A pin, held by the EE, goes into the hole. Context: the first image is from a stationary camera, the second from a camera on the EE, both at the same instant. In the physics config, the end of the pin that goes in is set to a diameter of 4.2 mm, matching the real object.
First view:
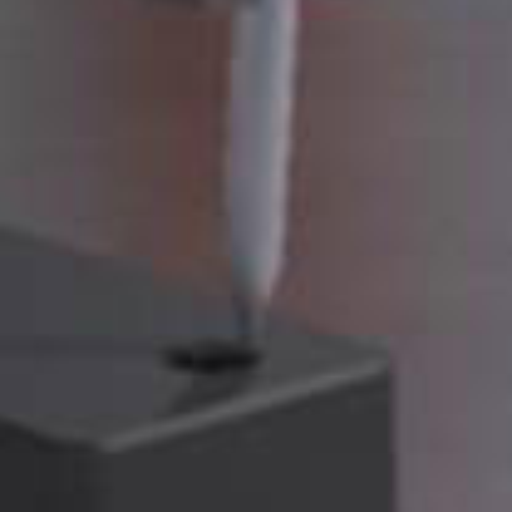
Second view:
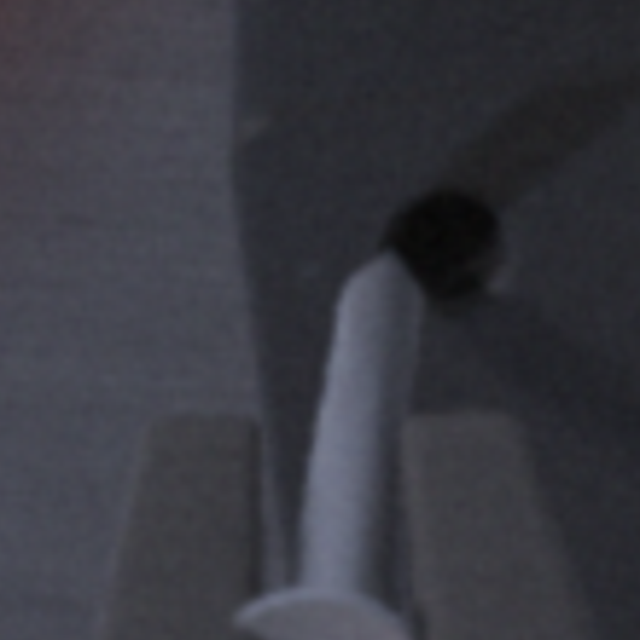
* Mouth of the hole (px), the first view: (210, 356)
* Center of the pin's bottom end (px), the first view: (246, 345)
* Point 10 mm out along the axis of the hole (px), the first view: (205, 225)
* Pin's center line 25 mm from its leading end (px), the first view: (265, 8)
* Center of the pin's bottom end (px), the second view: (390, 256)
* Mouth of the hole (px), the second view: (450, 252)
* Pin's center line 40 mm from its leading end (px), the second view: (331, 616)
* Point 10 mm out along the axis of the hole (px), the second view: (462, 326)
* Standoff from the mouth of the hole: 0.2 mm
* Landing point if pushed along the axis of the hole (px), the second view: (390, 254)
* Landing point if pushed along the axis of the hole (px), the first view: (246, 348)
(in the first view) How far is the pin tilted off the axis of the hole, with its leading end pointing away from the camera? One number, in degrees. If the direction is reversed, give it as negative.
-4
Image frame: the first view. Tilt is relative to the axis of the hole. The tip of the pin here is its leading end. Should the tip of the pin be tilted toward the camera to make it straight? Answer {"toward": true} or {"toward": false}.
{"toward": false}
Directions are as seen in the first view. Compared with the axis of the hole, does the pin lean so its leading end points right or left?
Left
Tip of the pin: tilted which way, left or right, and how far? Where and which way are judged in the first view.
5° to the left
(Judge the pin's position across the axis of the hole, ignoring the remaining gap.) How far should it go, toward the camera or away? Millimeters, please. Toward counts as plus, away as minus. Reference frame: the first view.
+1.9 mm
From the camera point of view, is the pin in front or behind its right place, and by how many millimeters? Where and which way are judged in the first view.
Behind, 1.9 mm
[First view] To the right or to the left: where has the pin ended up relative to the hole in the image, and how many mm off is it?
To the right, 2.7 mm
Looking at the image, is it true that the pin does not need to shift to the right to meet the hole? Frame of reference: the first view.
Yes
